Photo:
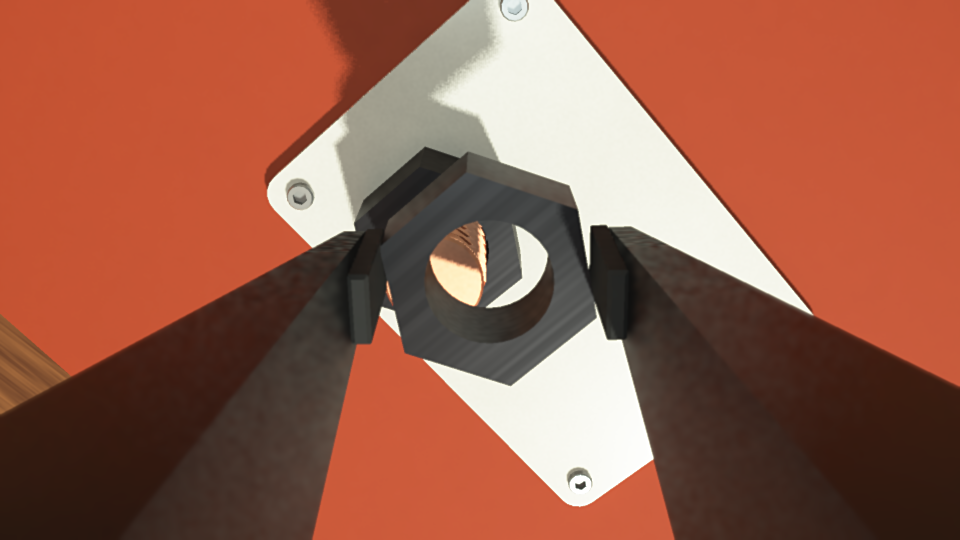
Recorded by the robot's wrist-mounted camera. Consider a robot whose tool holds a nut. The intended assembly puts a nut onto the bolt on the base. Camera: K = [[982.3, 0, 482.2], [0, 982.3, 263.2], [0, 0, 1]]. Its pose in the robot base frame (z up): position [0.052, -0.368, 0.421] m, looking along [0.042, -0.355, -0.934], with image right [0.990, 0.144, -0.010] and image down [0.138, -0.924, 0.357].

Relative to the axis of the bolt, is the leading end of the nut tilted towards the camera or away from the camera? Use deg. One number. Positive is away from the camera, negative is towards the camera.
3.2
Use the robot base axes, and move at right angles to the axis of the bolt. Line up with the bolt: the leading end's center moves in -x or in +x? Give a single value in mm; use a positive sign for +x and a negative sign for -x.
-7.1
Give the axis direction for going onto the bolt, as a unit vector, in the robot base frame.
[0.00, 0.00, -1.00]
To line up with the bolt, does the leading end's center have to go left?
yes
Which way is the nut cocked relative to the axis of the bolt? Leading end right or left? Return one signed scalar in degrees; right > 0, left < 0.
-0.3
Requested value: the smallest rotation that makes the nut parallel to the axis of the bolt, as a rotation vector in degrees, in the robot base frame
[3, 0, 0]
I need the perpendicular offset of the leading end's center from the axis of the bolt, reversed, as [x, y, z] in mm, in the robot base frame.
[-7.1, -9.5, 0.0]
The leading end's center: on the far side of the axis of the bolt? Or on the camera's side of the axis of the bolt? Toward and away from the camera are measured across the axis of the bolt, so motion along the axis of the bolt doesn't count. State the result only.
camera's side
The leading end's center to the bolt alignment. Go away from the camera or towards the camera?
away
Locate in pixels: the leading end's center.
(488, 252)
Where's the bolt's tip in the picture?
(434, 282)
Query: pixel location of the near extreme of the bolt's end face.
(437, 238)
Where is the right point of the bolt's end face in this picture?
(481, 286)
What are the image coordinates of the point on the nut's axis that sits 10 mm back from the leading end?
(489, 274)
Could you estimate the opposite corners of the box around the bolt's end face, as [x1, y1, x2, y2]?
[387, 238, 481, 325]
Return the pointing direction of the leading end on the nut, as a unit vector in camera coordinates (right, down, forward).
[0.00, -0.30, 0.95]
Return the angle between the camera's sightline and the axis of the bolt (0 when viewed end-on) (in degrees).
22.3°
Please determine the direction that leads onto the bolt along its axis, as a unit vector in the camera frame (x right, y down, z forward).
[0.01, -0.36, 0.93]
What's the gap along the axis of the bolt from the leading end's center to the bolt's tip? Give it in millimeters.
9.1 mm
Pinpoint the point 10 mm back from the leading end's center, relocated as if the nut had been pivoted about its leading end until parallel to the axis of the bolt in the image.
(488, 278)
